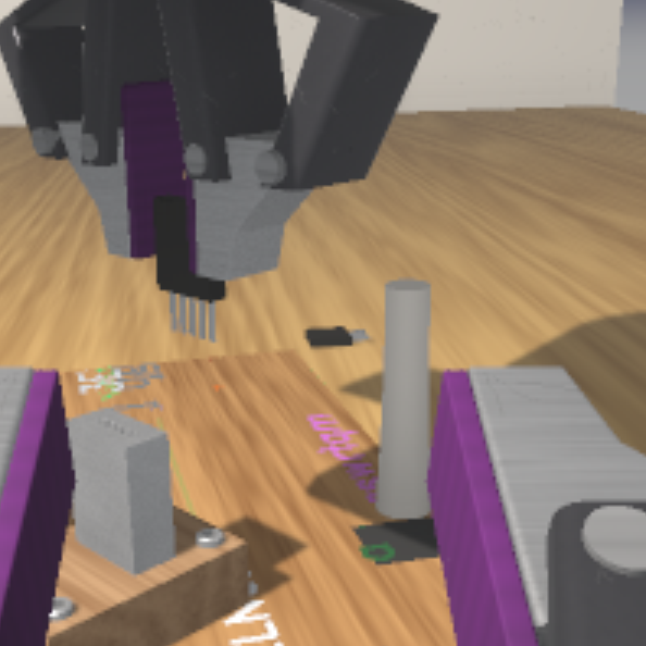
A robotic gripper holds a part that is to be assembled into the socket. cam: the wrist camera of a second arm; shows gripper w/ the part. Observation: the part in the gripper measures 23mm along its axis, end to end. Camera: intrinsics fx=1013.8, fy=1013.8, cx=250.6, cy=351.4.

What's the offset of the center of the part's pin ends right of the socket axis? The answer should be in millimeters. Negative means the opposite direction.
15.1
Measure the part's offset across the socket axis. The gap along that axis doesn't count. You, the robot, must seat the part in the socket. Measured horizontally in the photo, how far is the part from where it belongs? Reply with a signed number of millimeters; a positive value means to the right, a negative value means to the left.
+15.1 mm
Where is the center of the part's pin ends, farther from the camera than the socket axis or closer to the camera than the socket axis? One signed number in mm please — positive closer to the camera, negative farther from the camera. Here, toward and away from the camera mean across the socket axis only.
23.2
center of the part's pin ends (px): (193, 336)
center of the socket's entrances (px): (115, 426)
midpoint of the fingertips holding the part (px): (189, 260)
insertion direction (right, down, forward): [0.03, 0.95, 0.31]
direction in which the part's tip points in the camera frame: [0.03, 0.95, 0.31]
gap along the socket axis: 24.9 mm
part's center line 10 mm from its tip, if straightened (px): (190, 278)
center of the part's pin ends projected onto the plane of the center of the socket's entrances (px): (199, 469)
